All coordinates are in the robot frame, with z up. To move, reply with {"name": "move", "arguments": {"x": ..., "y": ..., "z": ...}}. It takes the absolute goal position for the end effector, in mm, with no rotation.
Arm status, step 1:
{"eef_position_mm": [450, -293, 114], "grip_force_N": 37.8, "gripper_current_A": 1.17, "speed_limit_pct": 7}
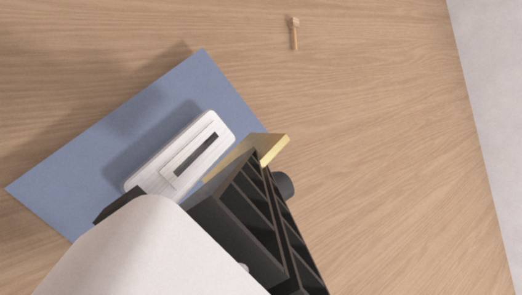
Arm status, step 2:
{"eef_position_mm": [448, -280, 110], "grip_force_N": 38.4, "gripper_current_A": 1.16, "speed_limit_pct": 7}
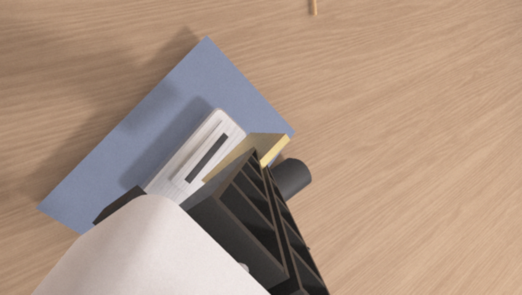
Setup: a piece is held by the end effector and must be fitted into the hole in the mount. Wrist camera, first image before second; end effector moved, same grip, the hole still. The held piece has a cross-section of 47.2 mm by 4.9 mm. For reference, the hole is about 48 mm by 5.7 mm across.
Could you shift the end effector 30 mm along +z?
{"name": "move", "arguments": {"x": 448, "y": -280, "z": 140}}

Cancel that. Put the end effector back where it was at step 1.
{"name": "move", "arguments": {"x": 450, "y": -293, "z": 114}}
